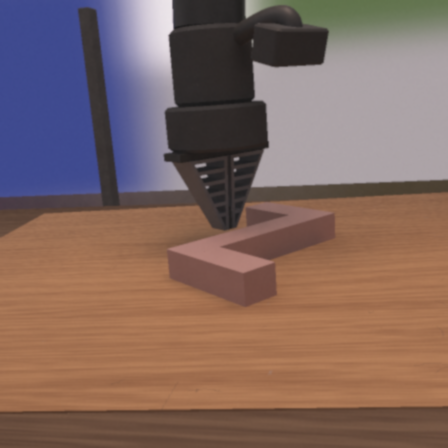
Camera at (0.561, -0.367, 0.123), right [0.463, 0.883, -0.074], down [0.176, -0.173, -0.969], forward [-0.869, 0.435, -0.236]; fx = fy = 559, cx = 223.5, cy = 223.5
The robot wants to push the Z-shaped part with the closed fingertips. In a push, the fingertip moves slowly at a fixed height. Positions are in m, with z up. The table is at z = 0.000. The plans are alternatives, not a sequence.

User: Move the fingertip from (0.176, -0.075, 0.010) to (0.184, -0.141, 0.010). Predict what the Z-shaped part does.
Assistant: It slides, and turns counterclockwise by about 10° (seen from above).

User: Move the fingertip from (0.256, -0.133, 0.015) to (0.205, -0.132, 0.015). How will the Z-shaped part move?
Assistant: It slides, and turns counterclockwise by about 15° (seen from above).

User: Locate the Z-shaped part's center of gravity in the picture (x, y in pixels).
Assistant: (258, 243)

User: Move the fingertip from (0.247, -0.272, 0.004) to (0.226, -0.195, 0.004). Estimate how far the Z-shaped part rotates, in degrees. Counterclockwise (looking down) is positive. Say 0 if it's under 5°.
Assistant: 0

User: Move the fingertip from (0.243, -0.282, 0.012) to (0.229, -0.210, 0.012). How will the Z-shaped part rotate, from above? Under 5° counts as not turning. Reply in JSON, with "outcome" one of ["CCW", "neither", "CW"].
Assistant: {"outcome": "neither"}

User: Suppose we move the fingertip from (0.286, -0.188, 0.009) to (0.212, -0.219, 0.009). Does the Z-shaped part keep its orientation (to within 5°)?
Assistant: No

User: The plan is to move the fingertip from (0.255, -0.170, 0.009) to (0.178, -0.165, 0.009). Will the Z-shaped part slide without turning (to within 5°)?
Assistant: Yes.

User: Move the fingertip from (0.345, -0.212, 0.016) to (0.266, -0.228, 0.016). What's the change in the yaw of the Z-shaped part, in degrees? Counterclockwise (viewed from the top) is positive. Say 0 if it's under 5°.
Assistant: -14

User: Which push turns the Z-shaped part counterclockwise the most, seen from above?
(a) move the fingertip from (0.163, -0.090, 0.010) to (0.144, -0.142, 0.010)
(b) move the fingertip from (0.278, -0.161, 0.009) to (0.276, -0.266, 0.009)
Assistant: (a)
